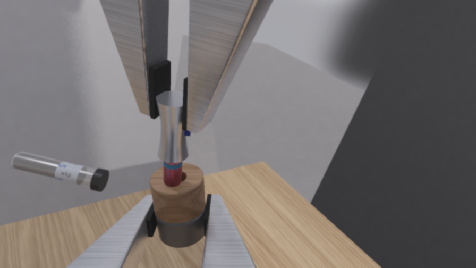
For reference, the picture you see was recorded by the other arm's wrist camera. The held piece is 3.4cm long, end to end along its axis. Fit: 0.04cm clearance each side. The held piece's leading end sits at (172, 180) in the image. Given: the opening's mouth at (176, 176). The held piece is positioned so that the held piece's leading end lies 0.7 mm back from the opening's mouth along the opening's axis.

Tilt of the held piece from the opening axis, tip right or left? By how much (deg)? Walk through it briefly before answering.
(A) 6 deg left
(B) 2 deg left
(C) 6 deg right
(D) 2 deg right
Tip at (172, 180)
30 mm back along its center line: (173, 110)
If it were straight, that would be at (162, 105)
The difference has a component of 10.3 px right
At about 3.24 px/mm, that's 10.3 / 3.24 = 3.2 mm
Its rear end leans asin(3.2 / 30) = 6° that way, so its tip points left
Final answer: A

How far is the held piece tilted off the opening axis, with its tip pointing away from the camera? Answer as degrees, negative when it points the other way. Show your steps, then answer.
If it were straight, the held piece would be seen about 54° from end-on
It's seen about 47° from end-on
Its rear end leans 54 - 47 = 7° towards the camera, so its tip points away from the camera
Final answer: +7

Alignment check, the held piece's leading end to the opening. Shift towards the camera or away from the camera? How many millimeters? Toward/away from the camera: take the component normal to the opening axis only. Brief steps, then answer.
Tip at (172, 180), opening at (176, 176)
Gap along the axis ≈ 0.7 mm
Pushed straight in, it lands at (172, 182)
Its miss has a component of 4.9 px towards the camera
Scale that way ≈ 1.57 px/mm
Offset = 4.9 / 1.57 = 3.1 mm
Final answer: away, 3.1 mm
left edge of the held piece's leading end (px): (163, 181)
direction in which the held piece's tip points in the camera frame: [-0.14, 0.83, 0.54]
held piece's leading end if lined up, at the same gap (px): (176, 175)
